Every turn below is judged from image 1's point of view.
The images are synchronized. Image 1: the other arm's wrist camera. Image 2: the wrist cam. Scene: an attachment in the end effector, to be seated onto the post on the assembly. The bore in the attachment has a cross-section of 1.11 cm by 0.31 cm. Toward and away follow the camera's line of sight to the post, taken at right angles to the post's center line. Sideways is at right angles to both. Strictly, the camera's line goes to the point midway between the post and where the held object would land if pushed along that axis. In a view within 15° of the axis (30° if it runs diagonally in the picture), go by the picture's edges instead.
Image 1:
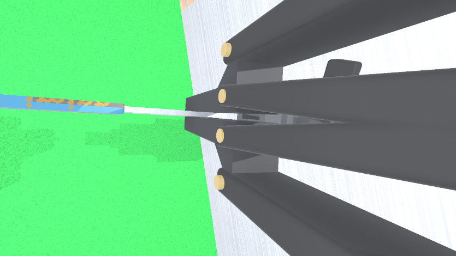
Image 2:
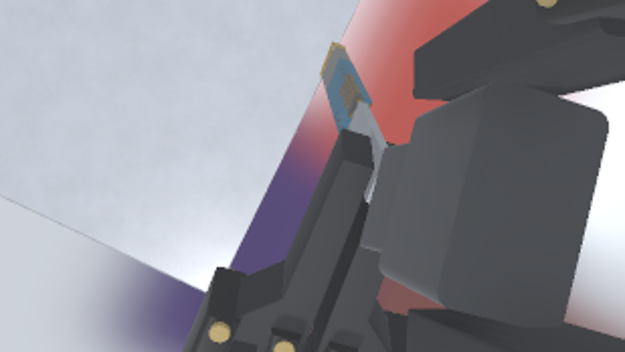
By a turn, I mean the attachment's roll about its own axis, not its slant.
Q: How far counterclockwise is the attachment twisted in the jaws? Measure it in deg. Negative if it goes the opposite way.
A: +13
